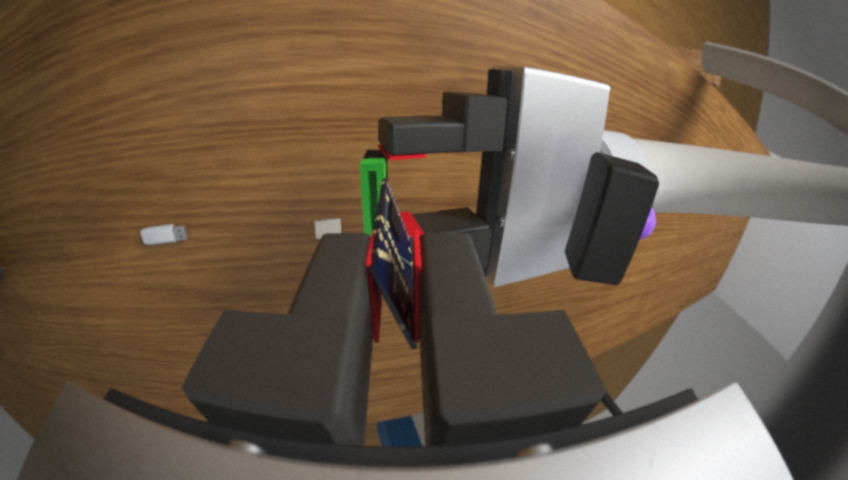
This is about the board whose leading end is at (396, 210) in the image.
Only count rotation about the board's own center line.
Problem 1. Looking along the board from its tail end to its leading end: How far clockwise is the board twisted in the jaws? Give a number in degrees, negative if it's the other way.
-18.5

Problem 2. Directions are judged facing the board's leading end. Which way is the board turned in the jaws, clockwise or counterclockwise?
clockwise

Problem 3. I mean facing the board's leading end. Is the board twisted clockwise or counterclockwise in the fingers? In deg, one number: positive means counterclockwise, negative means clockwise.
-18.5

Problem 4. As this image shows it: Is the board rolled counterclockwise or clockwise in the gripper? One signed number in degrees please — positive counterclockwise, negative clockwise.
18.5

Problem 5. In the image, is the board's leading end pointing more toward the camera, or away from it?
away
